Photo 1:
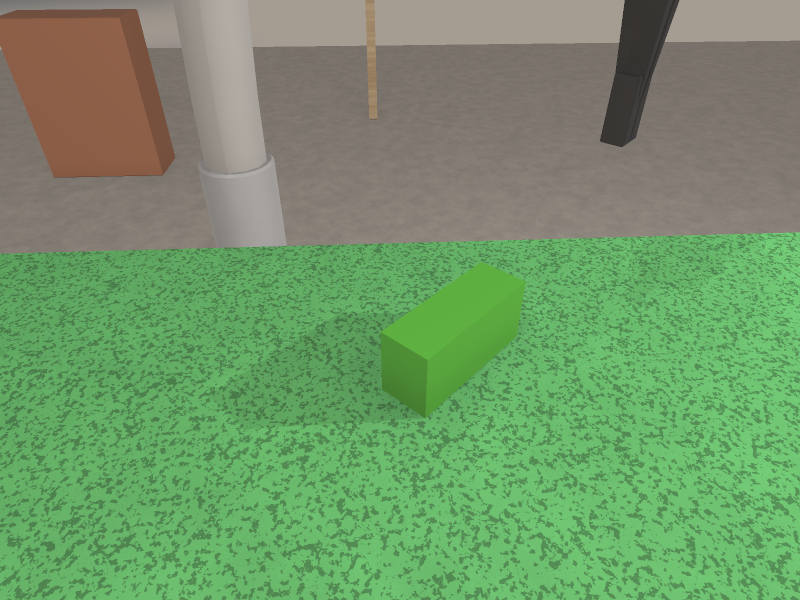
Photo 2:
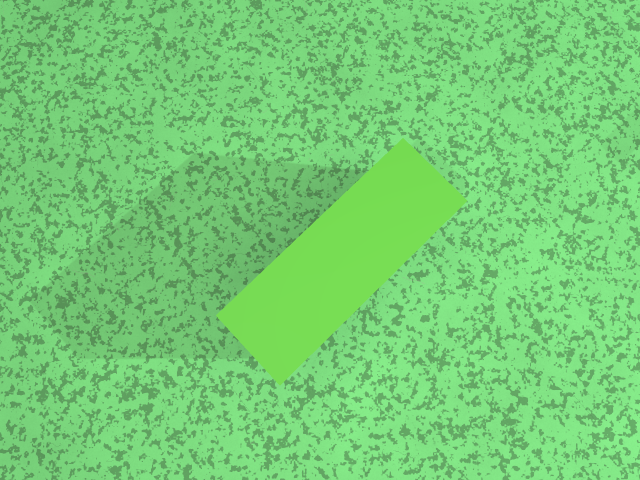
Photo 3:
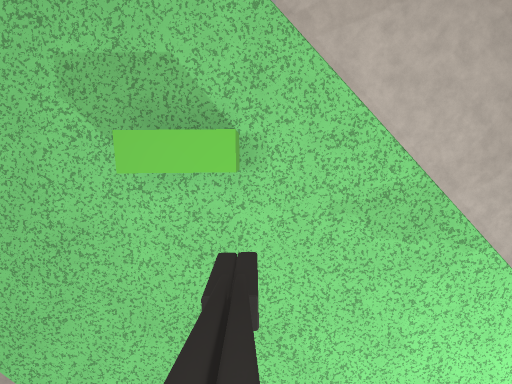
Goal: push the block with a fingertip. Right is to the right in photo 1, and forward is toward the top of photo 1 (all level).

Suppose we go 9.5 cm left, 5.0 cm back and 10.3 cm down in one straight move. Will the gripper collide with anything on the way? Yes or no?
No
